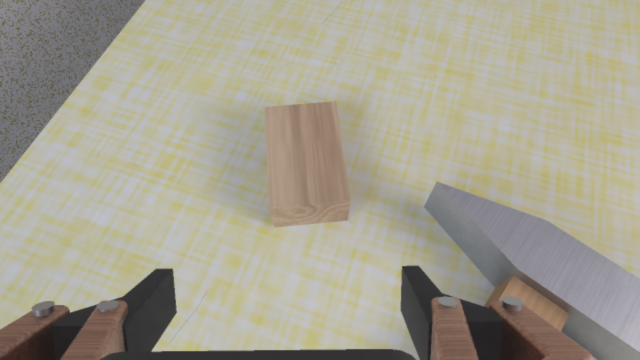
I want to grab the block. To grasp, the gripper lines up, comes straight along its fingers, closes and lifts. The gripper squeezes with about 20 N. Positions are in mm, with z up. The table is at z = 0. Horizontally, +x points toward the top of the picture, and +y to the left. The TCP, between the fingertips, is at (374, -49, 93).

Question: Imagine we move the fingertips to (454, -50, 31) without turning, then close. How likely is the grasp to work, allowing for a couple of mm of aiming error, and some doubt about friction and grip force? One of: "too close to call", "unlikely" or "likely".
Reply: too close to call

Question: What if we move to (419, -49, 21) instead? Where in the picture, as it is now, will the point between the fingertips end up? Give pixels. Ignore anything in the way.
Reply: (301, 235)

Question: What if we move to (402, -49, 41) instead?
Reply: (298, 254)

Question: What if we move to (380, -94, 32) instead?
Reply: (400, 308)

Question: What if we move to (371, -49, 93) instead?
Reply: (287, 299)
